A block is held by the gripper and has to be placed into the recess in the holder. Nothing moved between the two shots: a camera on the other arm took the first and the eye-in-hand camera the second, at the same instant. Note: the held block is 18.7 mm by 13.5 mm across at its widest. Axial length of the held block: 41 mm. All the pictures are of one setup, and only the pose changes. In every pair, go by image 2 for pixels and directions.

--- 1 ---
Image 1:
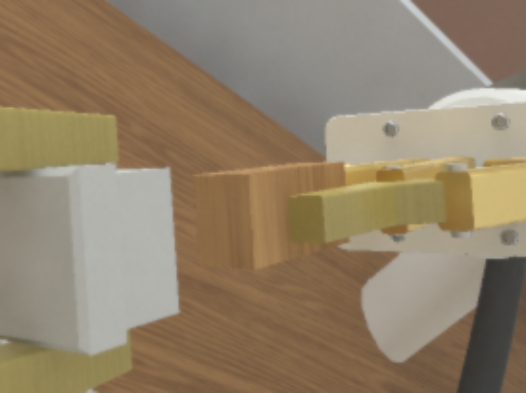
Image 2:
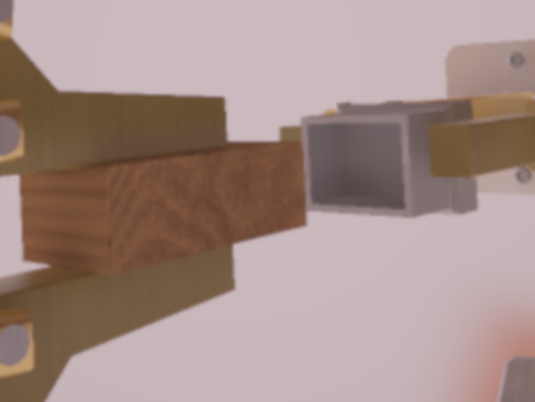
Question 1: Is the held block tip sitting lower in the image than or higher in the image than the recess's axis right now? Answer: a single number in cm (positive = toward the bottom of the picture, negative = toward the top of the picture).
0.00
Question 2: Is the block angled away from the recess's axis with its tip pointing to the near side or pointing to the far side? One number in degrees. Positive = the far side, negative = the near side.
0
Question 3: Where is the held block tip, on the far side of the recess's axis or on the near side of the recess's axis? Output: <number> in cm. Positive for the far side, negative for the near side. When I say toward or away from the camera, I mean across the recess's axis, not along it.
0.00
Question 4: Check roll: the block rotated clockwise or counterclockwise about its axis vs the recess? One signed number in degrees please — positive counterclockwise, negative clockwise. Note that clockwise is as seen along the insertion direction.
0
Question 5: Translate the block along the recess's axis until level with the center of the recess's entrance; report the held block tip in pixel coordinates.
[354, 165]

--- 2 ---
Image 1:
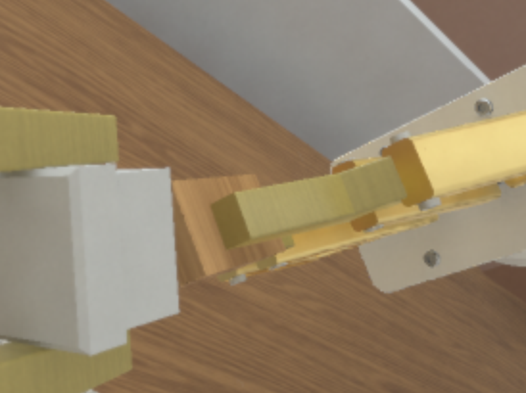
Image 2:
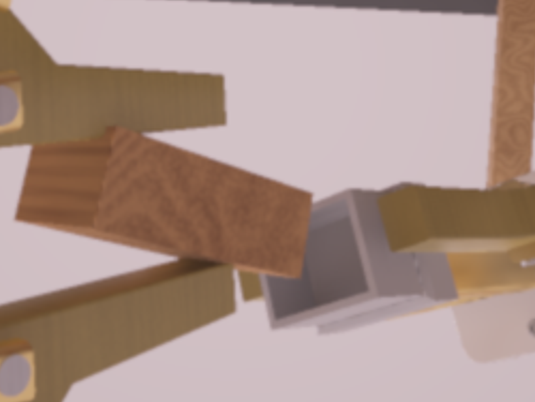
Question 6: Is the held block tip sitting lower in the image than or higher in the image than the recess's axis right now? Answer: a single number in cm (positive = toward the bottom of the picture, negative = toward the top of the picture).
-0.48
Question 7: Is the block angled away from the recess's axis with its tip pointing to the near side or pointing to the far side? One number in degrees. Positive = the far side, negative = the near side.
-1
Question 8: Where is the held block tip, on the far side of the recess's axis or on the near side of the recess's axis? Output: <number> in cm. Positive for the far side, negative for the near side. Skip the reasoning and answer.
-0.08
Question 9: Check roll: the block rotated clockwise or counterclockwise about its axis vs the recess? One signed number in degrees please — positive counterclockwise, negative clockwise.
-20
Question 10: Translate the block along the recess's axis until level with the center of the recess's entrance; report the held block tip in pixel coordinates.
[312, 232]

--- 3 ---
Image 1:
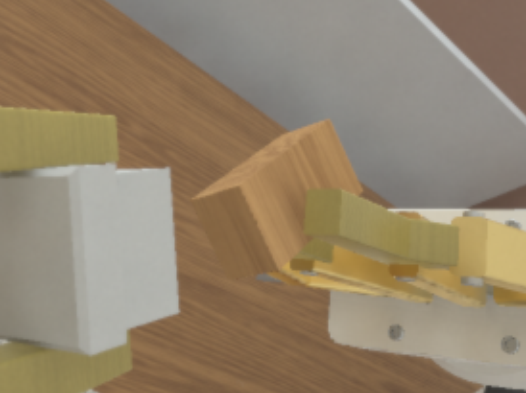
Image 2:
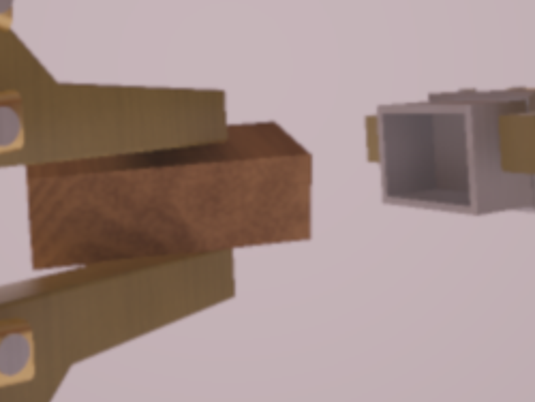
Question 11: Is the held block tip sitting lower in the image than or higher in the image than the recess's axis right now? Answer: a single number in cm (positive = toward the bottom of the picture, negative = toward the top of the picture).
+0.06
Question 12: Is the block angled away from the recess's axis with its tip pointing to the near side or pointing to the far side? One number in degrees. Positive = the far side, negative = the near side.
-18
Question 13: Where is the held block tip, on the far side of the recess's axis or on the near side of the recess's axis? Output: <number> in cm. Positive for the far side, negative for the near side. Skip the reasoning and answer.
-0.30
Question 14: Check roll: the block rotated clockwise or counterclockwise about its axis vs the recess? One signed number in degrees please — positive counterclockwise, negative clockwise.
-13
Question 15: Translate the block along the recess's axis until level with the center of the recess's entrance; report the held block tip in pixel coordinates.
[436, 158]

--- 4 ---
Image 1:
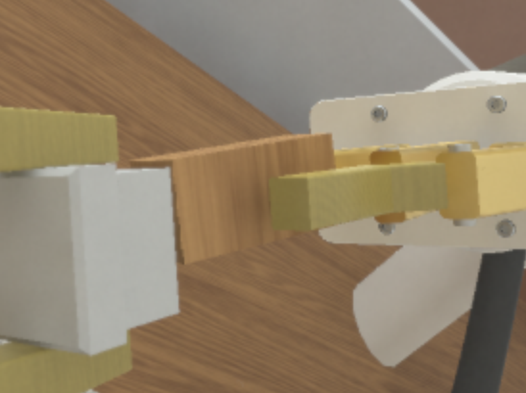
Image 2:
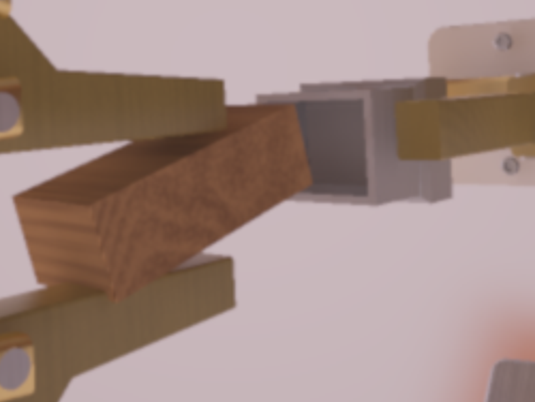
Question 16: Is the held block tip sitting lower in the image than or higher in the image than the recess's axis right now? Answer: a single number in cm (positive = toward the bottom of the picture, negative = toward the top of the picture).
-0.19
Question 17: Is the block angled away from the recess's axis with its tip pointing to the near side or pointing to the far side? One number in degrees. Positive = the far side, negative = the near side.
-6
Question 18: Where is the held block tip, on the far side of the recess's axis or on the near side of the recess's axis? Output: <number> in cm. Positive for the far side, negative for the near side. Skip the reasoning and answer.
+0.38
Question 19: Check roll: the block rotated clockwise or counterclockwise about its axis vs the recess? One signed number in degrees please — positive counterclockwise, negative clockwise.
0
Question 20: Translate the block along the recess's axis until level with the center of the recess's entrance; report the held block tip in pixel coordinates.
[293, 138]

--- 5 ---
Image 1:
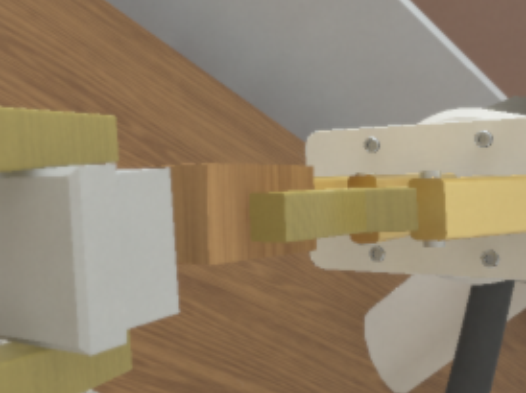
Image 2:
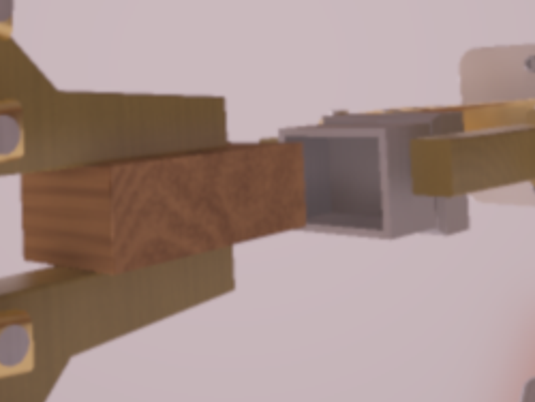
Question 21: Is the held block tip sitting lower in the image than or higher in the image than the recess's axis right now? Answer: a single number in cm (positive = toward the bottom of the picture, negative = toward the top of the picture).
-0.19
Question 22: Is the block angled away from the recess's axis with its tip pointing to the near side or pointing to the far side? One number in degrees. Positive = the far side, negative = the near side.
+4
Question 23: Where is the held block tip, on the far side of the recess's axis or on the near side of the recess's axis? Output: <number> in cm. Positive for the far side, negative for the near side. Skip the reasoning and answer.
+0.24
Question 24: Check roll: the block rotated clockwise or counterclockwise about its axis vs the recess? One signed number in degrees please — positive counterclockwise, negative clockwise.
0
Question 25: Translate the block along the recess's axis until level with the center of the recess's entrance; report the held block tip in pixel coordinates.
[319, 172]

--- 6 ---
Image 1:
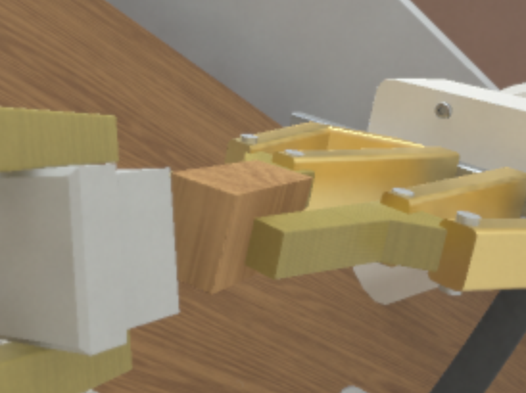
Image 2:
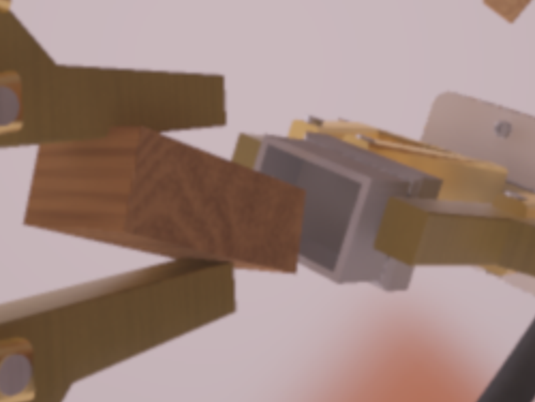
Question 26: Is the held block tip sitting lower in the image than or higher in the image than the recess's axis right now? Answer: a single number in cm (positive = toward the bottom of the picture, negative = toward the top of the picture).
+0.42
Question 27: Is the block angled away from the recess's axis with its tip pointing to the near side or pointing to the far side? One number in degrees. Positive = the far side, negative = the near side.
+3
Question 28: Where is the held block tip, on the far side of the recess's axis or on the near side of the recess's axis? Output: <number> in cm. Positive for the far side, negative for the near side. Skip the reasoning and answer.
+0.13
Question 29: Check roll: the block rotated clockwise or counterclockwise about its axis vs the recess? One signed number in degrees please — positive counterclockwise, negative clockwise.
+19
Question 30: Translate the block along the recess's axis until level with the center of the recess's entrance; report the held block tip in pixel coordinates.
[293, 229]
